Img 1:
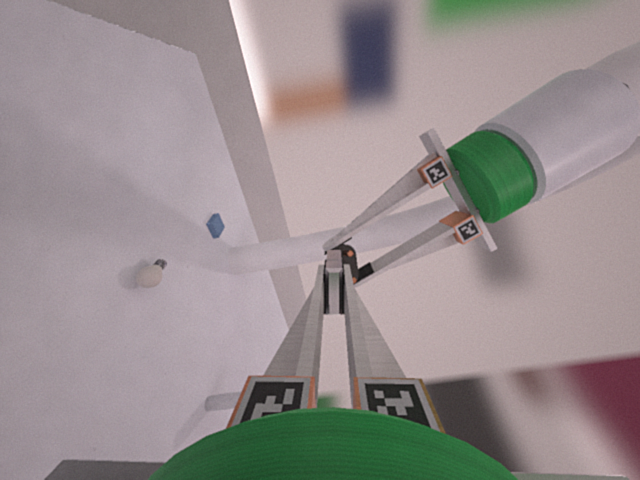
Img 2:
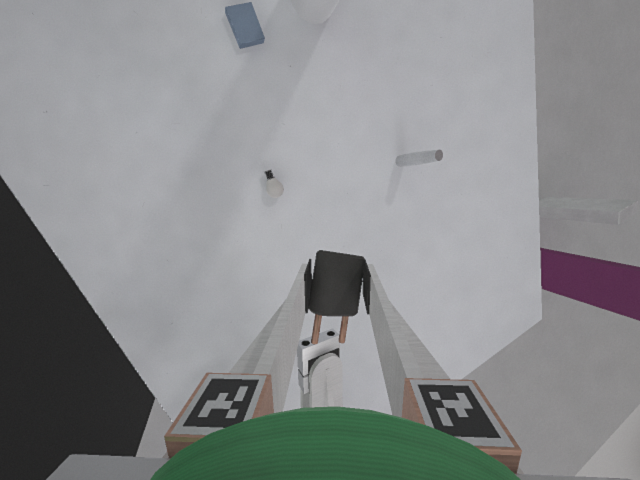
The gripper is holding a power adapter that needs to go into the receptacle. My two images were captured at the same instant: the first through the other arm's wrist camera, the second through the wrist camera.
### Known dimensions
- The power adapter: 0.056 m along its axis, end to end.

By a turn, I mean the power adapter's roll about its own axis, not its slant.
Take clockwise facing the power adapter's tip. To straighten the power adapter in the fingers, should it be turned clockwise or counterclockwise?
counterclockwise

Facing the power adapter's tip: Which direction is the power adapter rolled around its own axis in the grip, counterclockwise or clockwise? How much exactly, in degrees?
clockwise, 29 deg
